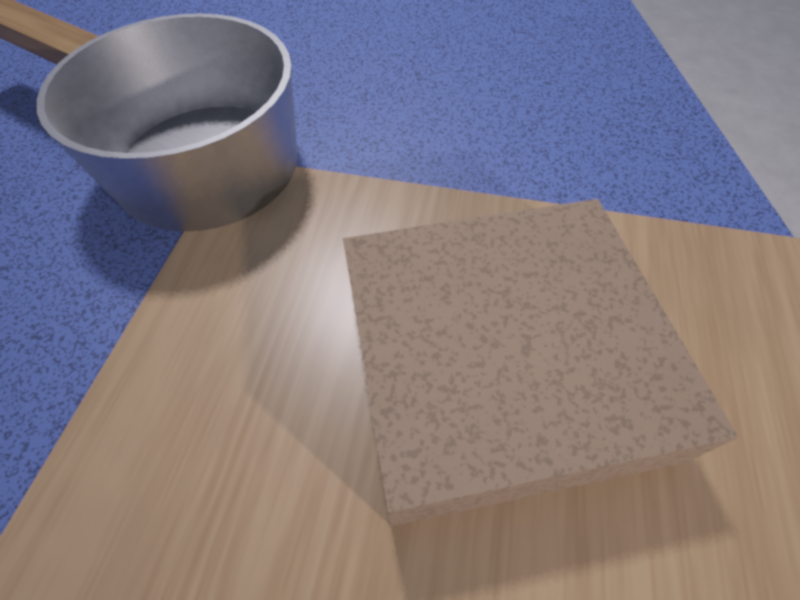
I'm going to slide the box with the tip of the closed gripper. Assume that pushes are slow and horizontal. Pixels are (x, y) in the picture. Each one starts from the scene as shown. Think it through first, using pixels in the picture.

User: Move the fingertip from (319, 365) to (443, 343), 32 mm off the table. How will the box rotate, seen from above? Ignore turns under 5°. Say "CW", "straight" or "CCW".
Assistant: Center of mass: (505, 344)
The line of the push goes through the center of mass.
That leaves almost no lever to turn it.
Answer: straight

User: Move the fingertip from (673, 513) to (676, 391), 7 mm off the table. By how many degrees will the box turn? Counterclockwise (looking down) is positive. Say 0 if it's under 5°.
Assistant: Center of mass: (505, 344)
Looking along the push, its line passes 77 mm right of the center of mass.
Pushing on the right turns it counterclockwise.
Answer: 23

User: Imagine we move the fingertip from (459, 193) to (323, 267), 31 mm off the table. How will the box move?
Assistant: Center of mass: (505, 344)
Looking along the push, its line passes 76 mm right of the center of mass.
Pushing on the right turns it counterclockwise.
Answer: It slides, and turns counterclockwise by about 20° (seen from above).
